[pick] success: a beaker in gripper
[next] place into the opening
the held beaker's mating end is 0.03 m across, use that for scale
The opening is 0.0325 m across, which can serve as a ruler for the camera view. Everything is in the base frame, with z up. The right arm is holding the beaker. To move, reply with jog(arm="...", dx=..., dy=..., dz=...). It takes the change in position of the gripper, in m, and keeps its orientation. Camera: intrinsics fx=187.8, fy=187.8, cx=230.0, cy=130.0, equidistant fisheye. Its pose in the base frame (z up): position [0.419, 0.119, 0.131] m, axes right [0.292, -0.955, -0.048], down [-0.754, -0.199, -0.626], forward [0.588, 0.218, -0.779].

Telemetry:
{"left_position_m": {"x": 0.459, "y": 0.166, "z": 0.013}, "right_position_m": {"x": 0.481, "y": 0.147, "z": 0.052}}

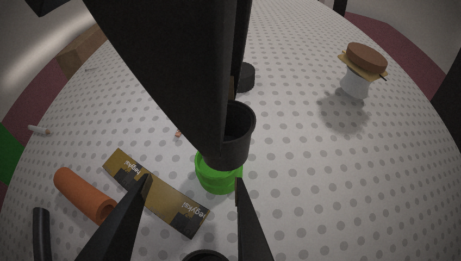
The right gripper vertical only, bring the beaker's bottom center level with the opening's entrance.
jog(arm="right", dx=0.000, dy=0.000, dz=-0.023)
